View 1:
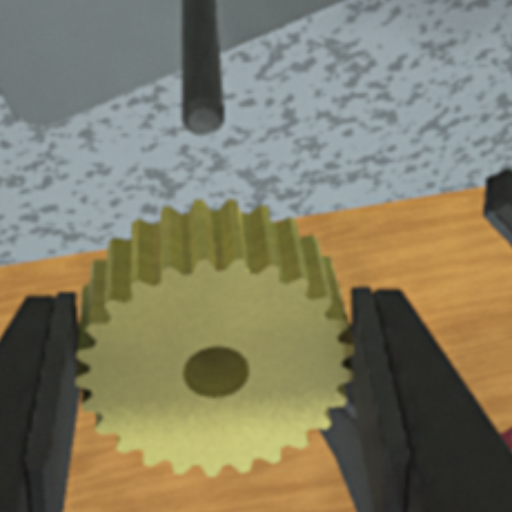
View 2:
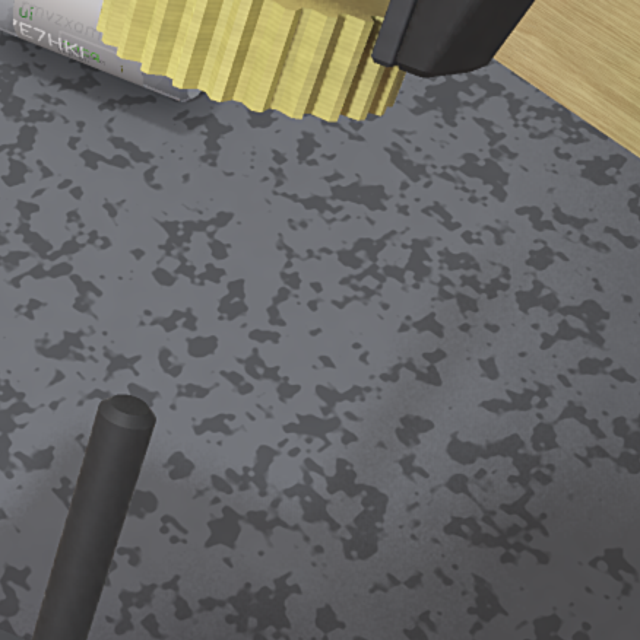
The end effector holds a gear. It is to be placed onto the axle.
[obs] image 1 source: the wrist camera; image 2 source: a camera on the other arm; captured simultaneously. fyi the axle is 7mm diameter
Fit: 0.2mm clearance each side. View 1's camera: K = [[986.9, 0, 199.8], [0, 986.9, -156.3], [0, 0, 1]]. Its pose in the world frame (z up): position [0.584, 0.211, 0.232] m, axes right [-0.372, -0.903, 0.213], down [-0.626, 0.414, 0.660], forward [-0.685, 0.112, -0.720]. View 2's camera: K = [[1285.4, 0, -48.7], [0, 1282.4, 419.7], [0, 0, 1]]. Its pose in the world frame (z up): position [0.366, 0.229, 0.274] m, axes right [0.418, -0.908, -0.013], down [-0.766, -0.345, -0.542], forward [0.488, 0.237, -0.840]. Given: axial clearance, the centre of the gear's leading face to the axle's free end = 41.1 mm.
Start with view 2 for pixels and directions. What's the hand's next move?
Tilt the gear's rear end 2° away from the camera, pivoting on its leading end. Shift the gear 0.10 cm left and 0.15 cm toward the camera. Then slide it straight on.

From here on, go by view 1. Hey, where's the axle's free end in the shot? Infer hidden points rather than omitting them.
(203, 120)

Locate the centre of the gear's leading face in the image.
(210, 305)

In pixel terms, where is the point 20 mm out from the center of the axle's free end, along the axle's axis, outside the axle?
(206, 202)

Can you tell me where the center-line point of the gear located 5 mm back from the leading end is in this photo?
(213, 339)

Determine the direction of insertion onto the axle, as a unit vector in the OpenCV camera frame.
[-0.02, -0.30, 0.95]

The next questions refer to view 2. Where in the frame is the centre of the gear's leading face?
(244, 59)

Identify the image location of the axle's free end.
(129, 404)

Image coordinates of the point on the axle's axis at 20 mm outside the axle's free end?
(176, 250)

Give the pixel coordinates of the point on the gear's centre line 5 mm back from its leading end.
(260, 10)

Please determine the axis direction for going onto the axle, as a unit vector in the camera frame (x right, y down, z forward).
[-0.18, 0.83, 0.52]

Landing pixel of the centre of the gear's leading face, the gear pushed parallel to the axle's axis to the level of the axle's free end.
(139, 401)

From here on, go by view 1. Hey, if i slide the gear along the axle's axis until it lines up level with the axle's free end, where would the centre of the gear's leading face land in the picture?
(203, 111)
